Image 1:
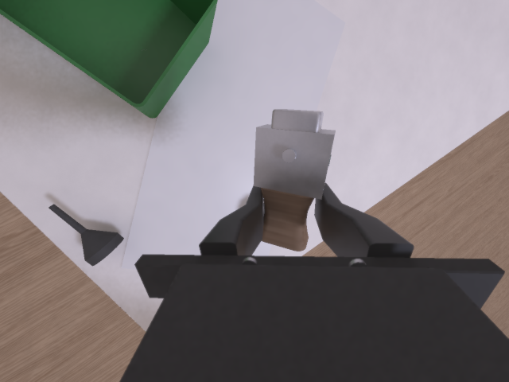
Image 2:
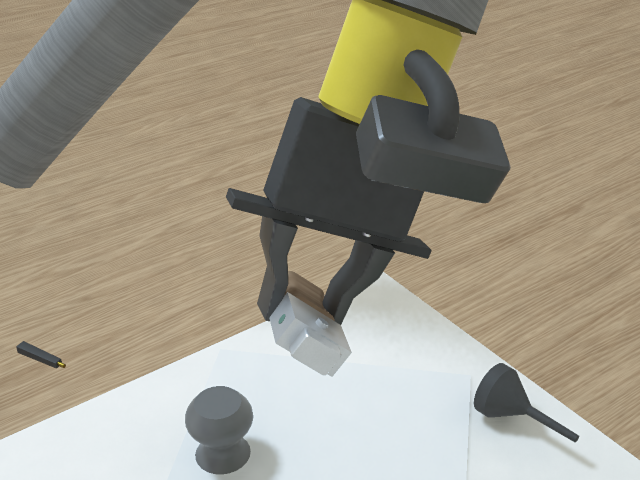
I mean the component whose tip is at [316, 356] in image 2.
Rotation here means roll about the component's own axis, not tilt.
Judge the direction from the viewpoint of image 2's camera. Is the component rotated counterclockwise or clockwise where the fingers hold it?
Clockwise
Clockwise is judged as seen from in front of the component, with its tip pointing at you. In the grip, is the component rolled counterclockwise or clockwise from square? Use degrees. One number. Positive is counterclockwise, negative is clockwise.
-17
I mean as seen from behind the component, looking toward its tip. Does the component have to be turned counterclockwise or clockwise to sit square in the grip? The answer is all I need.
Clockwise
